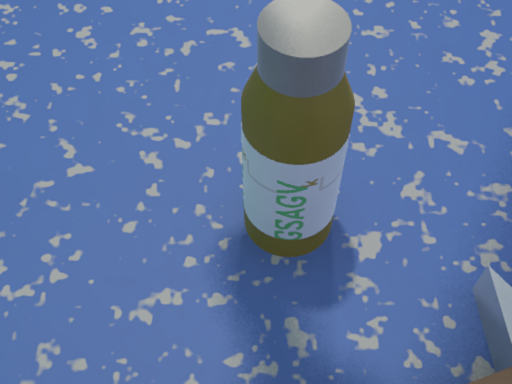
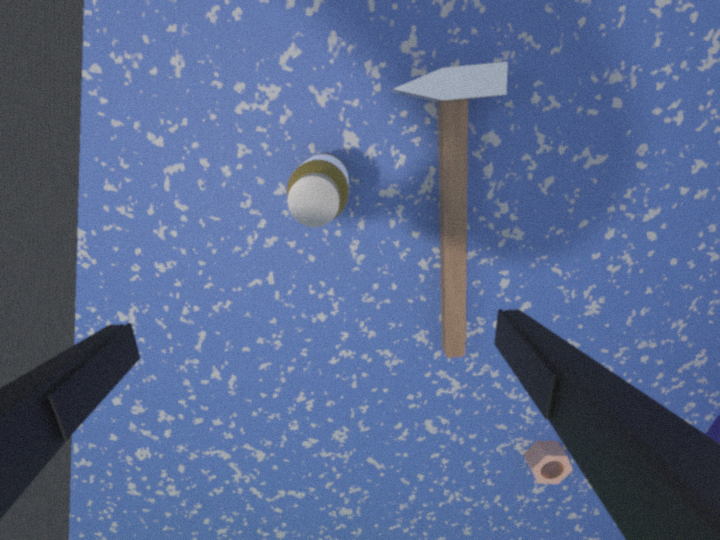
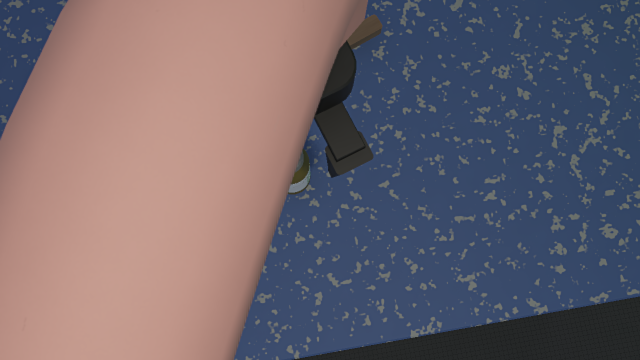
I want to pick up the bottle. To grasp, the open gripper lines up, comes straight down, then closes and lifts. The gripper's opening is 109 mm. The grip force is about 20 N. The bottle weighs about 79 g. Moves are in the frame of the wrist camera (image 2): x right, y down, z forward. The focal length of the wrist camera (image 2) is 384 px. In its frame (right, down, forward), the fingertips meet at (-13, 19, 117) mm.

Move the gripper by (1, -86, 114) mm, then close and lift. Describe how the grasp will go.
A finger catches its edge, and pushes it aside.

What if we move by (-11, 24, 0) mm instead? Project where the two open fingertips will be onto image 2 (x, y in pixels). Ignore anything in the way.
(100, 419) and (460, 403)

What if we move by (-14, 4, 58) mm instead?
(179, 325) and (419, 316)

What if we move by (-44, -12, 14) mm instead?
(30, 298) and (353, 286)

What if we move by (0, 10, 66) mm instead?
(217, 336) and (447, 327)

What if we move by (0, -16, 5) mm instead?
(145, 286) and (490, 274)

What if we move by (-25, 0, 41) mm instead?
(133, 322) and (399, 312)
